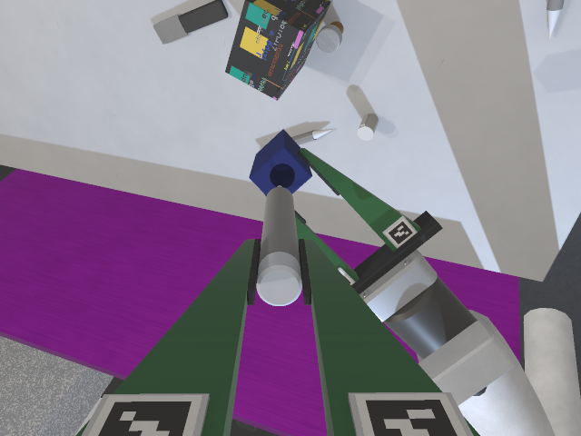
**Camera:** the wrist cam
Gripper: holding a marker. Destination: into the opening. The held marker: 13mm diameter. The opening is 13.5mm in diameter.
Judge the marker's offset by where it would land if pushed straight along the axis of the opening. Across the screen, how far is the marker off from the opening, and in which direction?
1 mm to the left

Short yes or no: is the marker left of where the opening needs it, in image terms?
Yes

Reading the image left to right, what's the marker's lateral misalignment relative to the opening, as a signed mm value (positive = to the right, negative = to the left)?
-1 mm

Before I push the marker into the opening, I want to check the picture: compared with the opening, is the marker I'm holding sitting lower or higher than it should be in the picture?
lower

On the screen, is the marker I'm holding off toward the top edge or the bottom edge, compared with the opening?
bottom
